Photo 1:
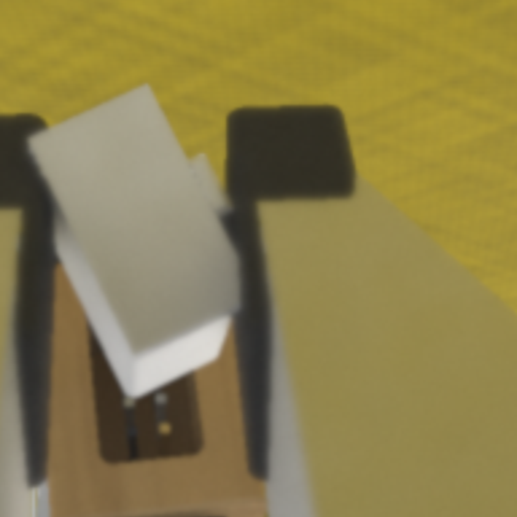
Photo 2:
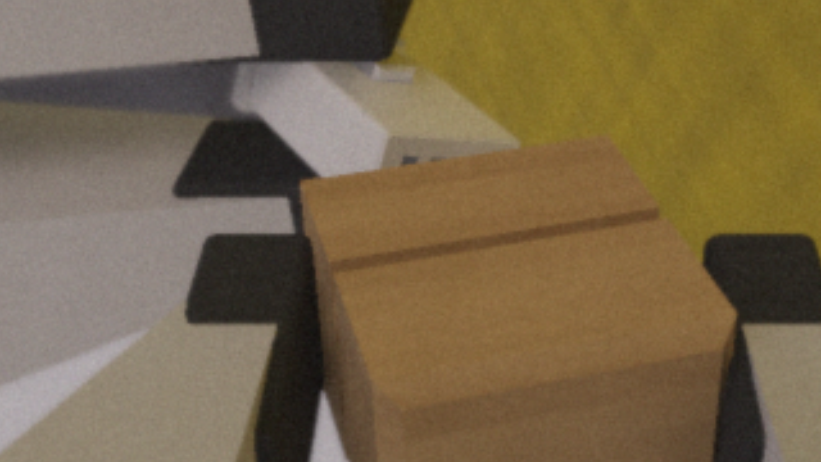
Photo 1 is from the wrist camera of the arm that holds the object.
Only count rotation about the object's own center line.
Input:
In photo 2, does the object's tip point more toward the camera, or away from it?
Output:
toward
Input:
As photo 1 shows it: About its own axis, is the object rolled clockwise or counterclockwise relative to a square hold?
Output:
counterclockwise
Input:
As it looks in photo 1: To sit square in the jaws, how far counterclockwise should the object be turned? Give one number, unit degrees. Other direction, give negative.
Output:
-24
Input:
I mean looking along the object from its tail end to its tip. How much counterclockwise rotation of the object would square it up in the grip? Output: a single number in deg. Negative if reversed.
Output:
-24
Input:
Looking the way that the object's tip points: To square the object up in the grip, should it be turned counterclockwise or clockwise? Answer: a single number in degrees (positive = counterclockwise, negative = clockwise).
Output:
-24
